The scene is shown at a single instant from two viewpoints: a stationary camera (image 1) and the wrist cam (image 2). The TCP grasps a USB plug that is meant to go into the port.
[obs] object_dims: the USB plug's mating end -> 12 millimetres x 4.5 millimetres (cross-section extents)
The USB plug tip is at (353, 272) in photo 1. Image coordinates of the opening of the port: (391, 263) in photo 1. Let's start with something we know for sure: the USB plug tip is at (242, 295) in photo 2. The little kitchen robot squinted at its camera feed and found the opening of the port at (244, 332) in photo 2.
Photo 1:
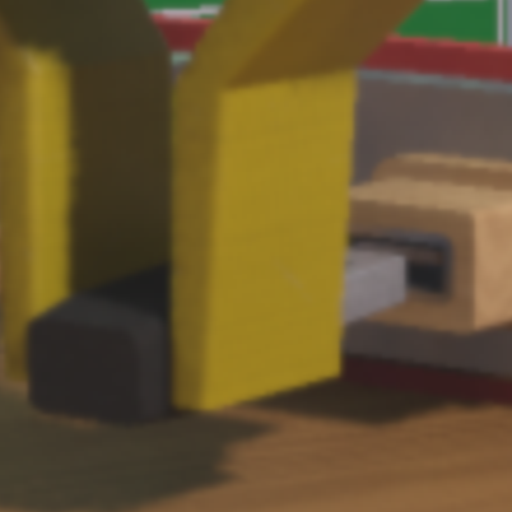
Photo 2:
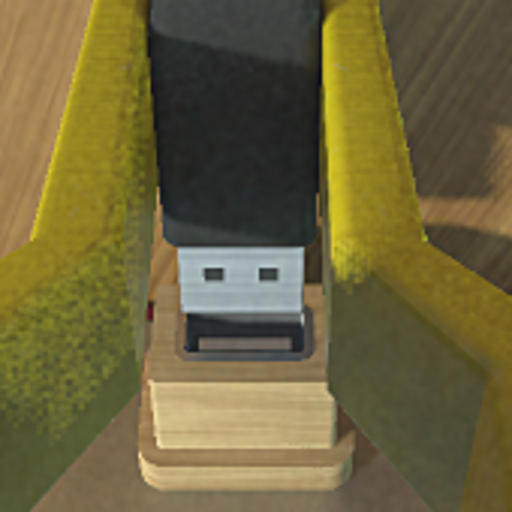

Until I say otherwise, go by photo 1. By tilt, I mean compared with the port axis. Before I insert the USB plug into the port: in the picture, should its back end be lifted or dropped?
Lifted
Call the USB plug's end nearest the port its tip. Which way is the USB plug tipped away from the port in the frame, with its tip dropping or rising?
rising
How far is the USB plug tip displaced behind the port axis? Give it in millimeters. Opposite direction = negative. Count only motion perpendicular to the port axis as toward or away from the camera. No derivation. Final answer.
-0.1
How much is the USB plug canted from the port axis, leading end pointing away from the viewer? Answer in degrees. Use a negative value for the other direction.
-1
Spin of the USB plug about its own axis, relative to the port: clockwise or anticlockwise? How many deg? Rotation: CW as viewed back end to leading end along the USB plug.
0°
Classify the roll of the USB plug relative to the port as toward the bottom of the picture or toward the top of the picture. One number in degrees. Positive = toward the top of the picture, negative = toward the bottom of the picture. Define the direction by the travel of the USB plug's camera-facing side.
0
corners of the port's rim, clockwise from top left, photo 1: (339, 232), (445, 245), (444, 294), (339, 281)
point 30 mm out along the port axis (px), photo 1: (201, 309)
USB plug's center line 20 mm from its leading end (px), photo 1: (226, 318)
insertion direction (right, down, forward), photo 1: [0.54, -0.14, 0.83]
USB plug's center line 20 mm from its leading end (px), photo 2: (239, 150)
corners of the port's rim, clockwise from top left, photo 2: (186, 312), (303, 312), (304, 352), (184, 352)
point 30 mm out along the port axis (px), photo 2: (240, 134)
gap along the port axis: 6.5 mm
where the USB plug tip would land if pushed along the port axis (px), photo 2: (243, 332)
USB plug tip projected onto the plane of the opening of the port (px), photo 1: (392, 262)
